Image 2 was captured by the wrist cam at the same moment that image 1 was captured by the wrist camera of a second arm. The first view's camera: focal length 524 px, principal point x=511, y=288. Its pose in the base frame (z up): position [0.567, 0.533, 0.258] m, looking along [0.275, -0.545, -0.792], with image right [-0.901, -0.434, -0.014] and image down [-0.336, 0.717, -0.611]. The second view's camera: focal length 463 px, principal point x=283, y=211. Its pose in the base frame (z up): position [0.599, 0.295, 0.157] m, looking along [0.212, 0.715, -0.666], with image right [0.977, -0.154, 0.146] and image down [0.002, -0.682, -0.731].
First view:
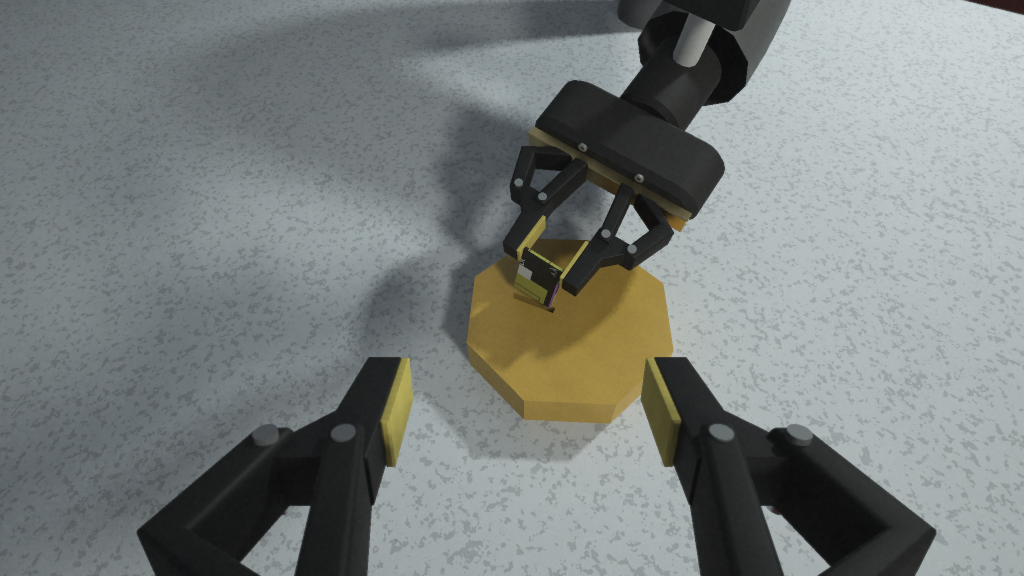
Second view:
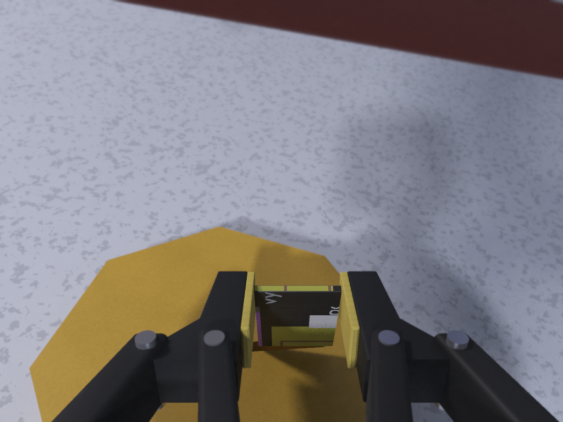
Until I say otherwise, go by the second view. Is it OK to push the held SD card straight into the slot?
No. Tilt the held SD card's upper end 6.8° right and 6.7° away from the camera, pivoting on its lower end. Turn it 8.6° counterclockwise, as seen from its upper end. Move the held SD card 1.7 mm left and 1.2 mm away from the camera. Then push it straight in.

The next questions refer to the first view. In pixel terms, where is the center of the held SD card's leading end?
x=532, y=296

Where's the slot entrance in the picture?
x=532, y=302

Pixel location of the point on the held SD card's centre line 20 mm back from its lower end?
x=539, y=273

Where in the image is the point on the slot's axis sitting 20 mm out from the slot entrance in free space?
x=533, y=280

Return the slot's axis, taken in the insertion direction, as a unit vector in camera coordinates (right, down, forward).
[0.01, 0.61, 0.79]

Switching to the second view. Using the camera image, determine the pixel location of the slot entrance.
x=290, y=344

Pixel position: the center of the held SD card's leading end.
x=295, y=343

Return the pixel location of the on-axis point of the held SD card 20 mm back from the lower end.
x=296, y=311

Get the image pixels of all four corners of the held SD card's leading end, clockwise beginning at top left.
x=258, y=340, x=332, y=340, x=332, y=346, x=258, y=346

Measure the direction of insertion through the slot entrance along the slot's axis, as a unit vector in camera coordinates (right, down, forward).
[-0.15, 0.73, 0.67]

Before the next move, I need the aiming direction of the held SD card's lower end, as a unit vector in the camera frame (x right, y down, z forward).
[0.00, 0.68, 0.73]

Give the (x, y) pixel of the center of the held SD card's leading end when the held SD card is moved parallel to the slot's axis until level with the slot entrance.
x=293, y=348

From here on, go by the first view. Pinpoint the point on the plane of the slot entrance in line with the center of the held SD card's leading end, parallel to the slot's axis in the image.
x=532, y=299
